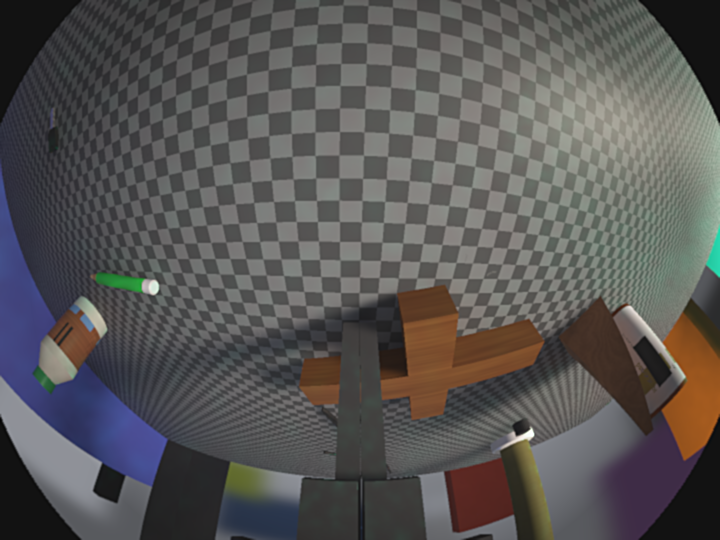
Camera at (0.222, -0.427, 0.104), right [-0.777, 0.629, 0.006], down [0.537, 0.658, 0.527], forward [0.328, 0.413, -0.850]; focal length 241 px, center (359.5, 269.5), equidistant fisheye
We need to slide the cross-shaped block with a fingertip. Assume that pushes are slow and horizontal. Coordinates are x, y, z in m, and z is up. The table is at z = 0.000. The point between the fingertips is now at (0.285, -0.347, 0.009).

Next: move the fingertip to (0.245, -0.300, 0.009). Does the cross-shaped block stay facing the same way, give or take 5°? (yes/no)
no

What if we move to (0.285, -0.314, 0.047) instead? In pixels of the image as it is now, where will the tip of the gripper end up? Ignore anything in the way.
(397, 411)

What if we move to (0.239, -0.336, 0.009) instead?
(440, 305)

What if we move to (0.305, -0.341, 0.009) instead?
(341, 352)

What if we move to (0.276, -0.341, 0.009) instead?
(379, 332)
